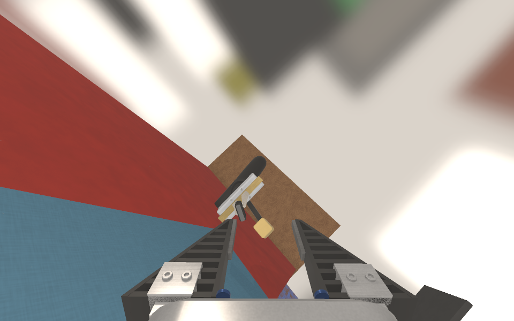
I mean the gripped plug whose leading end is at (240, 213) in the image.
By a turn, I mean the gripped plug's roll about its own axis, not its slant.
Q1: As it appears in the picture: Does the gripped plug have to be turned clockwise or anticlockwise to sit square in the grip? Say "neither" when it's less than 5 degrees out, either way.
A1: Anticlockwise
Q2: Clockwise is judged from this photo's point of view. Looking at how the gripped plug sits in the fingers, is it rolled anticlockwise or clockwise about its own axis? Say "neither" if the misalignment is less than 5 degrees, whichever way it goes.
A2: Clockwise
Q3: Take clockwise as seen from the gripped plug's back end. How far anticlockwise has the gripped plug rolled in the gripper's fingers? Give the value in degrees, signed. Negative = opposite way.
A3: +27
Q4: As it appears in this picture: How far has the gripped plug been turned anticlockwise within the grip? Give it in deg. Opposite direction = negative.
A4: -27
